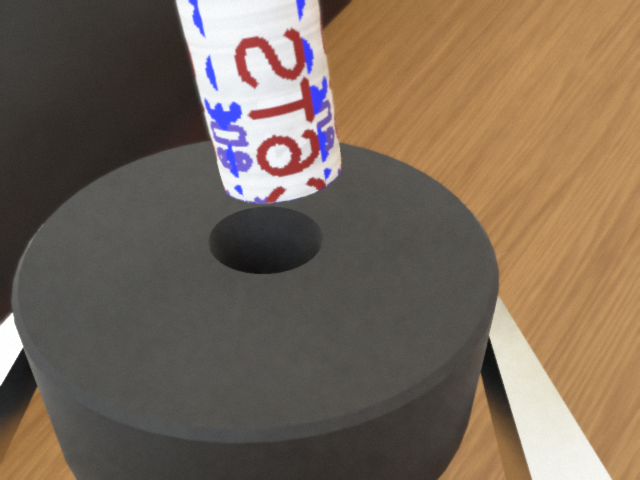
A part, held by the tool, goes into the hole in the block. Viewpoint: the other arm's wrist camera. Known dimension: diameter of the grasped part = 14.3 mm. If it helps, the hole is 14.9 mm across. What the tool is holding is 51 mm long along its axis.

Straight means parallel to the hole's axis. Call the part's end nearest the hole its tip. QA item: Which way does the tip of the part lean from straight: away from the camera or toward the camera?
The tip leans 6° toward the camera.
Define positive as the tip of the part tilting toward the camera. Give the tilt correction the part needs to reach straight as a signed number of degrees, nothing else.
-6
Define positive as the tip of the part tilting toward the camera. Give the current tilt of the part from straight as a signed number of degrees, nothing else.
6
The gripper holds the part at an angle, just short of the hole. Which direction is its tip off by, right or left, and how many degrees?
Right, 9 degrees
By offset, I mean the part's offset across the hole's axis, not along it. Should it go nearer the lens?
No
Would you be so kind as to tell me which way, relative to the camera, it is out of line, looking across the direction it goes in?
Toward the camera
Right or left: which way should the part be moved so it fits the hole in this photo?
left
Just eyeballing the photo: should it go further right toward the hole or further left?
It should go further left.
